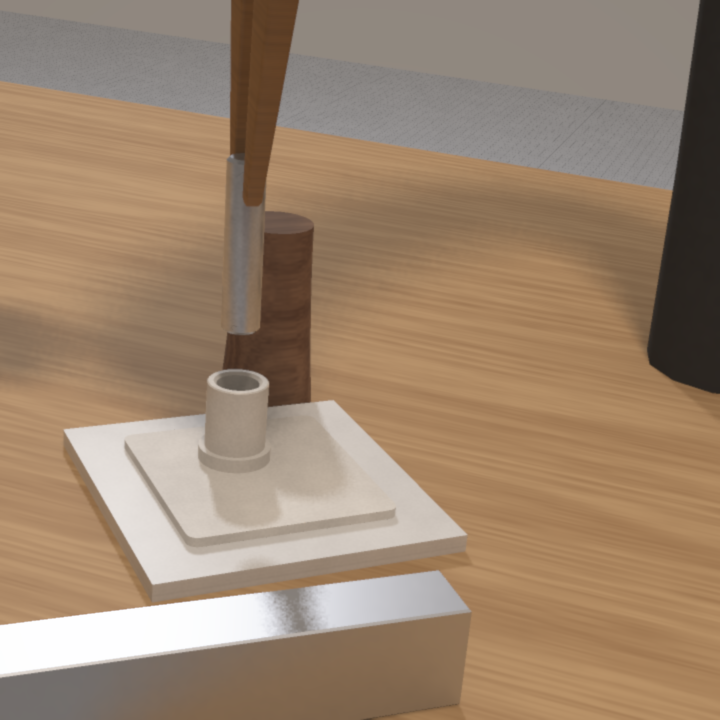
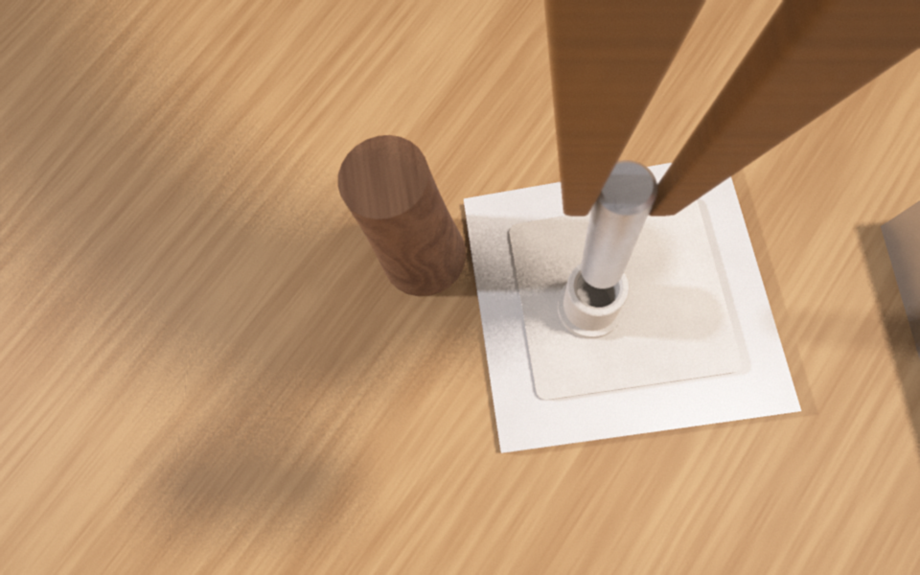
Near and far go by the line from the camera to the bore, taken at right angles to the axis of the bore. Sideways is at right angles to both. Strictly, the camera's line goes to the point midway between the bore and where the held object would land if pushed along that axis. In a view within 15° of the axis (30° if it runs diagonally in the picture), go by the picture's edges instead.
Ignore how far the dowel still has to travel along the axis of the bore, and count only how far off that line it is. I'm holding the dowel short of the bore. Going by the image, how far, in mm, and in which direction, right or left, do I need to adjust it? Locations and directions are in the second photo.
1 mm, right
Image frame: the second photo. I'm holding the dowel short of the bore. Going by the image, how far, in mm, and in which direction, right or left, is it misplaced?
1 mm, left
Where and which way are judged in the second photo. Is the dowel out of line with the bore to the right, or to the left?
left
